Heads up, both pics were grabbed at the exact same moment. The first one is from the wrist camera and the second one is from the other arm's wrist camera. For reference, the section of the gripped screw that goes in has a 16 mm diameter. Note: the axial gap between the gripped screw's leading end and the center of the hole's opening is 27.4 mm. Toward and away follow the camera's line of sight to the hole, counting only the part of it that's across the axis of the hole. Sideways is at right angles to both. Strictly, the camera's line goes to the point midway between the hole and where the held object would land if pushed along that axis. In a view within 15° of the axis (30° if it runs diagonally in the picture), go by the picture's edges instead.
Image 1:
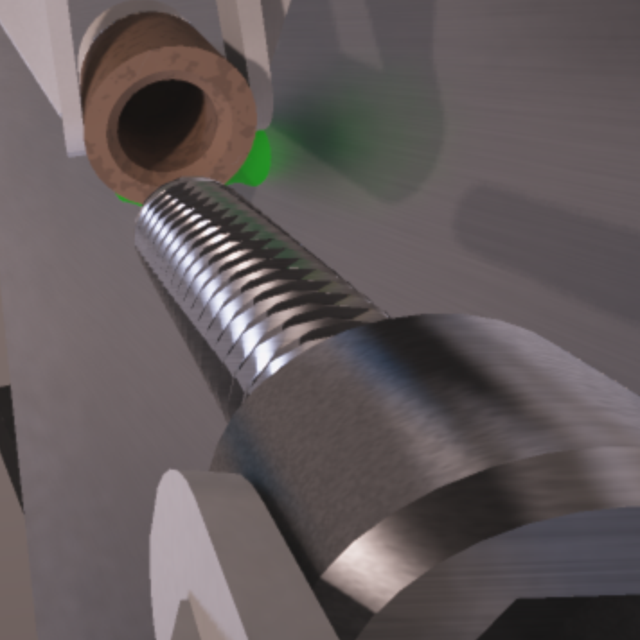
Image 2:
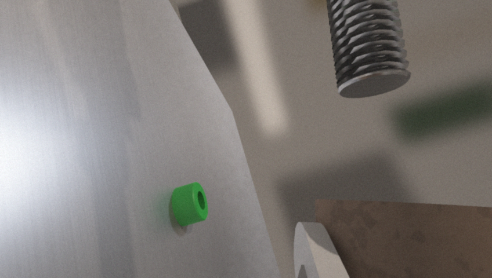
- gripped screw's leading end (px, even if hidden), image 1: (189, 228)
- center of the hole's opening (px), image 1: (168, 130)
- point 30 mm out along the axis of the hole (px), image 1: (199, 201)
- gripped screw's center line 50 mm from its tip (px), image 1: (385, 466)
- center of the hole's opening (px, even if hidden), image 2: (396, 204)
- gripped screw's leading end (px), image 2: (371, 87)
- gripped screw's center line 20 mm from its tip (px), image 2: (360, 15)
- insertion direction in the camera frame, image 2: [-0.06, 0.96, -0.28]
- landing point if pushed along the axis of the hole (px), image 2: (385, 204)
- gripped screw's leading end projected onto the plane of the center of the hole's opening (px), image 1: (163, 160)
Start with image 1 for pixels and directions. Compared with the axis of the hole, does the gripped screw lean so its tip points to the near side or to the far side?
far side
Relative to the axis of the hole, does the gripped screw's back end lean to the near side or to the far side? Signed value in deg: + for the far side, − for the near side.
-5.0
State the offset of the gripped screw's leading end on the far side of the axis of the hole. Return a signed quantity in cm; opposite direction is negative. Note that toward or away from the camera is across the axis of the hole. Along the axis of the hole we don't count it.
0.48
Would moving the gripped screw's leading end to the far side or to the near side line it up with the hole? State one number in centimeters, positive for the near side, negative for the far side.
0.48
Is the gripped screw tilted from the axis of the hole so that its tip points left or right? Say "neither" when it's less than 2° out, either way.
left
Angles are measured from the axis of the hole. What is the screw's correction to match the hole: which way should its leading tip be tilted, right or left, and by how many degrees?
Right, 7.6 degrees
